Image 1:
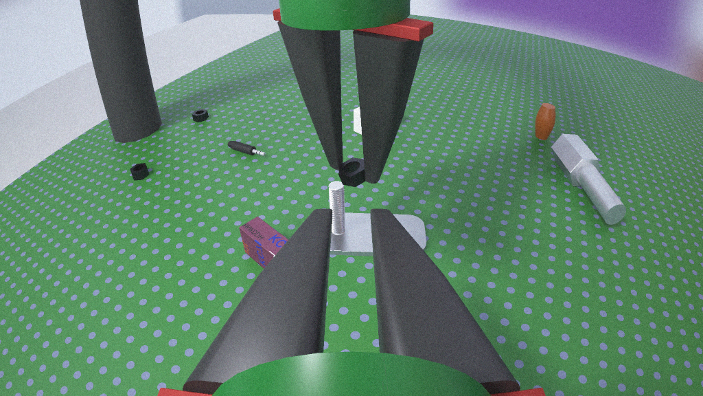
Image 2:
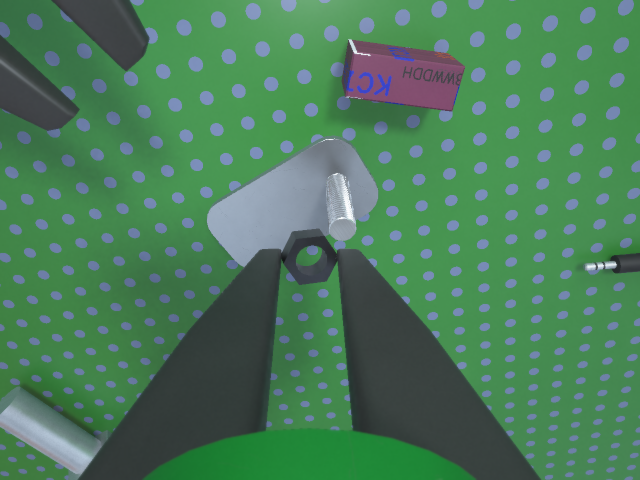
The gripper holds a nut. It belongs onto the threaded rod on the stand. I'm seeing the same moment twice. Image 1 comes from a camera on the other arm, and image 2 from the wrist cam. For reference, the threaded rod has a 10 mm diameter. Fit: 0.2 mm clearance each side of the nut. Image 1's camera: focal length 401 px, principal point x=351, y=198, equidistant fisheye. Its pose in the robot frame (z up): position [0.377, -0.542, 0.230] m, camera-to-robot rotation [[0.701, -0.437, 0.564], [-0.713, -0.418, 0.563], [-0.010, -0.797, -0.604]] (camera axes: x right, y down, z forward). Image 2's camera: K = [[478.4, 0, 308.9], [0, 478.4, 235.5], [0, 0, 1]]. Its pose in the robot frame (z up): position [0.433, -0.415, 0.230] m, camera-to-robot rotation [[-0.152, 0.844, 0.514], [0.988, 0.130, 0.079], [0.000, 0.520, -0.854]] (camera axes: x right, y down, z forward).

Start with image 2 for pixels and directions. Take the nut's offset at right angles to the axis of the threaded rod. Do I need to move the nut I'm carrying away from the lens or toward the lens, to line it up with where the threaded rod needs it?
I need to move it toward the lens.

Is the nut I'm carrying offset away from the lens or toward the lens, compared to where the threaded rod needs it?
It's offset away from the lens.

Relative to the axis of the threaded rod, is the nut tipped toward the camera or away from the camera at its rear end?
Toward

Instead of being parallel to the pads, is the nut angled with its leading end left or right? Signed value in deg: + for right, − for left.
-10
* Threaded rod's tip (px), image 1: x=336, y=185
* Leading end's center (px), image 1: x=355, y=177
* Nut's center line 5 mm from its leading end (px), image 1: x=353, y=171
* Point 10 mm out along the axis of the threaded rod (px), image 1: x=335, y=171
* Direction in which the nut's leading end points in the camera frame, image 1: [0.29, 0.71, 0.64]
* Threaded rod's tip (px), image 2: x=342, y=229
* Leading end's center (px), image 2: x=307, y=251
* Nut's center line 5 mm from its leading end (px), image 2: x=309, y=257
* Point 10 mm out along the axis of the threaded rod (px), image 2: x=344, y=245
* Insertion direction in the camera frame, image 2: [0.00, -0.52, 0.85]
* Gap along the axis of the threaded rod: 8.6 mm
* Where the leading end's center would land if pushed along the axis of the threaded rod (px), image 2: x=307, y=238
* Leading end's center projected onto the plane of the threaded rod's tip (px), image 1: x=355, y=189
